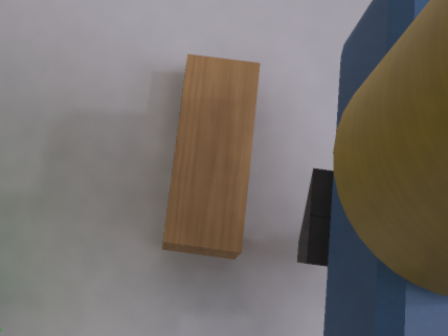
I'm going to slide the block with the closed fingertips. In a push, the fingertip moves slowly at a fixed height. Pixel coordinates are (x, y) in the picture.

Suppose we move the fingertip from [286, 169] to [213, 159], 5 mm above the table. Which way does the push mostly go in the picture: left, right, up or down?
left

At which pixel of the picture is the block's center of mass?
[211, 156]

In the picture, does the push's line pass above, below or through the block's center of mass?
Through it

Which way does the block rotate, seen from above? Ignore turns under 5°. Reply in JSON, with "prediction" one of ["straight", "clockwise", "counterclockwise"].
{"prediction": "straight"}
